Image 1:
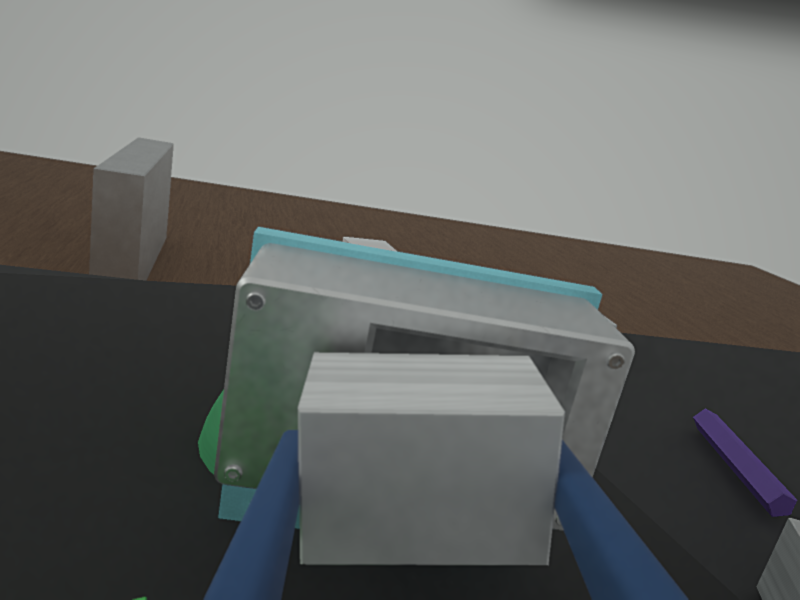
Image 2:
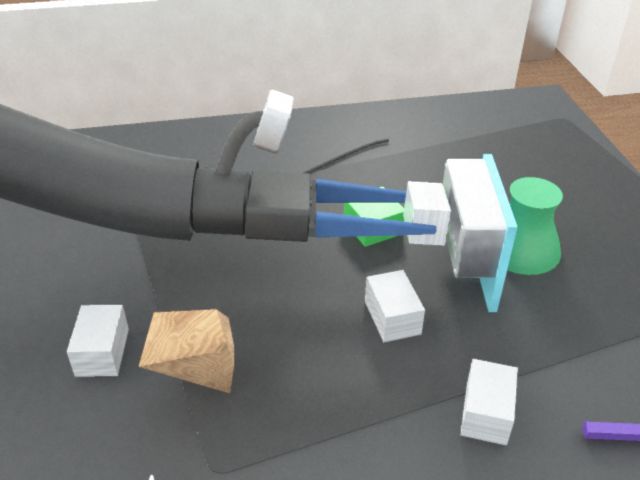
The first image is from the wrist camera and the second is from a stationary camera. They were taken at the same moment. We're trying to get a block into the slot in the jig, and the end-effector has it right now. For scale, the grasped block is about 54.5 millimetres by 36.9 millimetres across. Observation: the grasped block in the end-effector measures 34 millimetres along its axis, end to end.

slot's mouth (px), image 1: (463, 410)
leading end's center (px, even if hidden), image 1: (419, 420)
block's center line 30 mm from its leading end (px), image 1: (427, 482)
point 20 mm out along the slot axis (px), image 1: (474, 450)
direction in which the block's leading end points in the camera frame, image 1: [-0.03, -0.27, 0.96]
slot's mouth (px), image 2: (453, 221)
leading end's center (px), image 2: (443, 213)
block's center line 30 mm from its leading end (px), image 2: (412, 212)
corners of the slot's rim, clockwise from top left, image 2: (451, 187), (460, 224), (455, 255), (446, 218)
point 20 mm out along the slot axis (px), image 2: (431, 221)
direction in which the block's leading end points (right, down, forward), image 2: [1.00, 0.06, 0.03]
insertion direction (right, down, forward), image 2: [1.00, -0.01, 0.02]
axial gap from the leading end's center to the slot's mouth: 7 mm
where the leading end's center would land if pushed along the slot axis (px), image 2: (450, 213)
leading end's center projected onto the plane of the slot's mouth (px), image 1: (417, 407)
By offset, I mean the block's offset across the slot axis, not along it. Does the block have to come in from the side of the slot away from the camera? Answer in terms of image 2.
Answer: Yes
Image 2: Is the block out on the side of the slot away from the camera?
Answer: Yes
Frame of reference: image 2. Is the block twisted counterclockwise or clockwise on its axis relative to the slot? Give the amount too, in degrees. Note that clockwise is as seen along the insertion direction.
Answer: counterclockwise, 9°
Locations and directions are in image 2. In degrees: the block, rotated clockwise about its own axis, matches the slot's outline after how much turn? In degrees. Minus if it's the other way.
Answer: 9
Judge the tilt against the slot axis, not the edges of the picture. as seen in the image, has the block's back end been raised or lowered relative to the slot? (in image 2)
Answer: it's been raised.
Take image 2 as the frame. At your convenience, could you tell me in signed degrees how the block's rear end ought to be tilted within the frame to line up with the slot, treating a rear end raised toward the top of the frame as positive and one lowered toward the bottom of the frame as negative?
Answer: -3°
